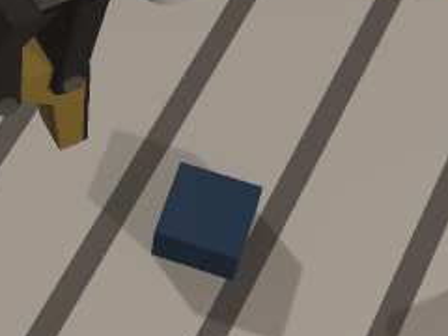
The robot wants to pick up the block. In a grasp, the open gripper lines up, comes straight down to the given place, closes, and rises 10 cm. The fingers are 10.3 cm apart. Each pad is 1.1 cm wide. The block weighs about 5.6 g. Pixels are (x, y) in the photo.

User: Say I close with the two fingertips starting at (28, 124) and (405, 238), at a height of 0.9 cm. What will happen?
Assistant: It's held firmly, and lifts cleanly.
